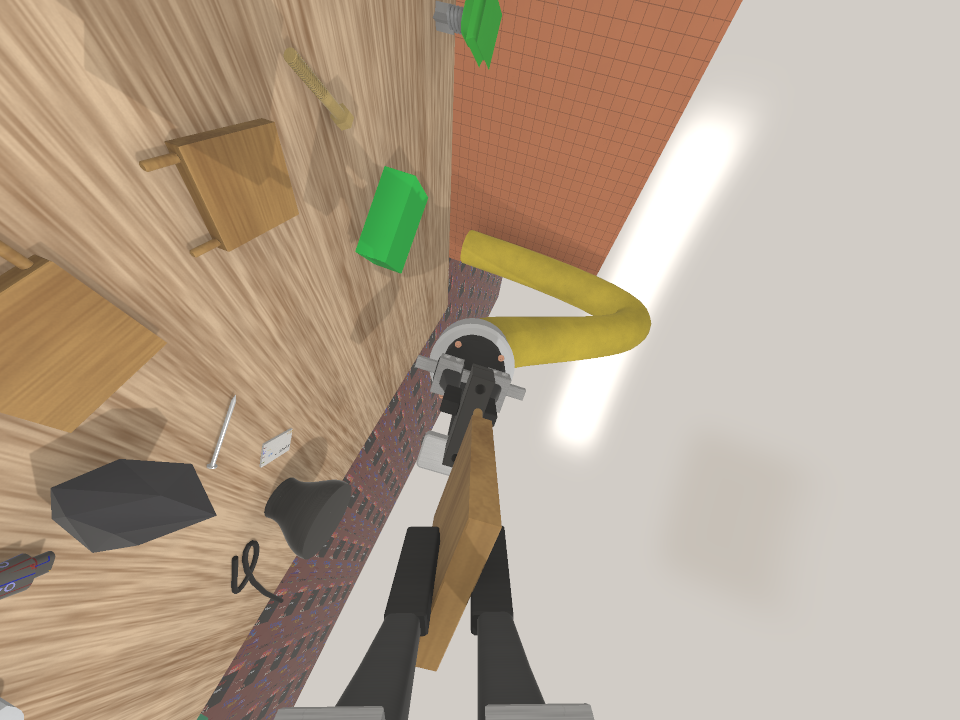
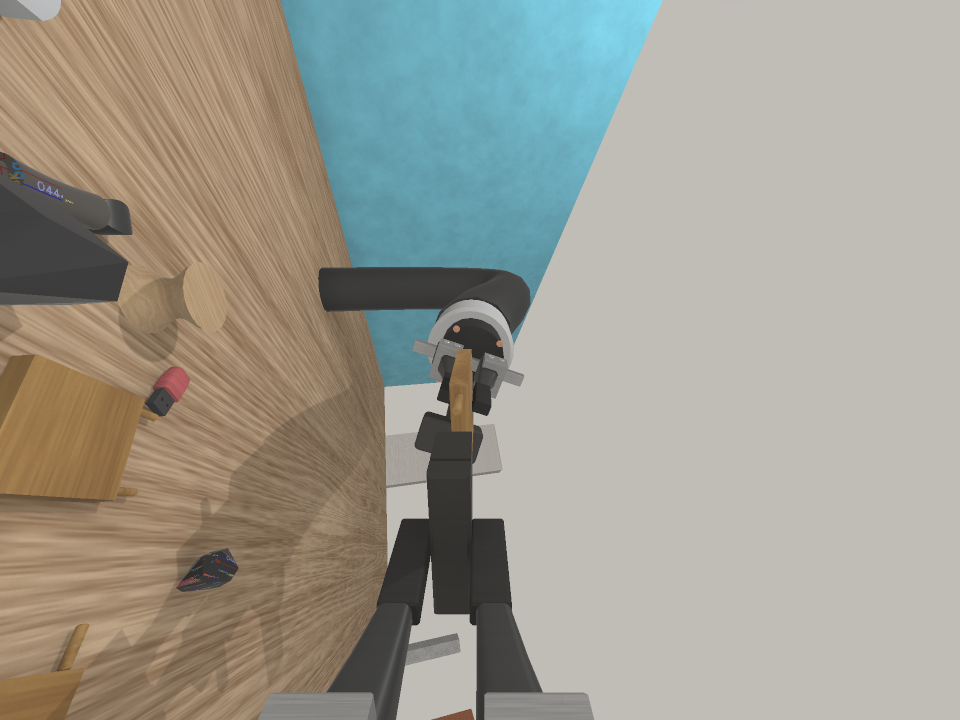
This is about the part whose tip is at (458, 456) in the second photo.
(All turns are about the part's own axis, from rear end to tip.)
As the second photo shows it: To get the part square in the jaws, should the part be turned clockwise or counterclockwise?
clockwise
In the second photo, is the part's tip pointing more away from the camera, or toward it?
toward
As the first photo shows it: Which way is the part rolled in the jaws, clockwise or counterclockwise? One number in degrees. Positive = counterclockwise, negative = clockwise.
-20
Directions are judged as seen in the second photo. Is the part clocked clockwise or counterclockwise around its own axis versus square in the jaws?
counterclockwise
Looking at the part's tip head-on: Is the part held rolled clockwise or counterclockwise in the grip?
counterclockwise
